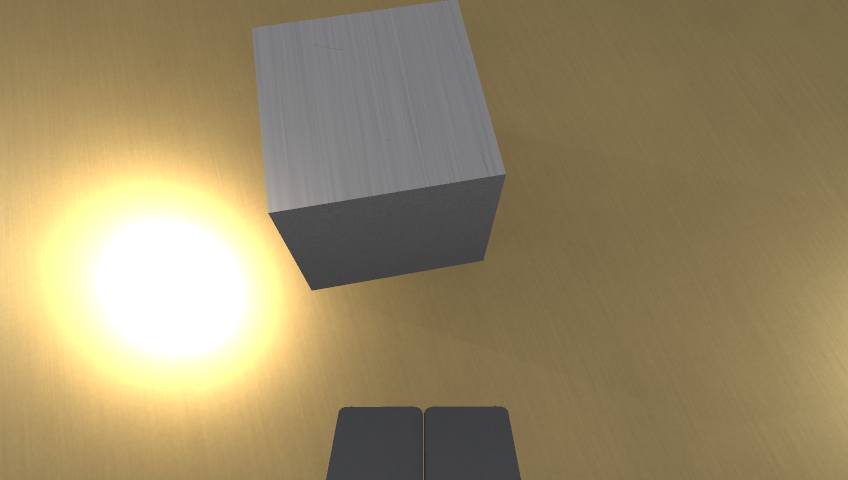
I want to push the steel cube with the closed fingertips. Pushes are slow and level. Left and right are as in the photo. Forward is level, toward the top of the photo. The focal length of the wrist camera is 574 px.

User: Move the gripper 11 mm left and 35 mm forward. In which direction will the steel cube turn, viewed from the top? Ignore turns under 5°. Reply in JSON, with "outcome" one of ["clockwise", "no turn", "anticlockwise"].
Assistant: {"outcome": "clockwise"}

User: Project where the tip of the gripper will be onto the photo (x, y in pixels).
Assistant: (362, 218)

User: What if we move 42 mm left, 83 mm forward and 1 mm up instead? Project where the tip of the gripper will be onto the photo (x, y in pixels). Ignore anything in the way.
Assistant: (227, 12)

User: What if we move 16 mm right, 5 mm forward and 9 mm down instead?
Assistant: (516, 399)
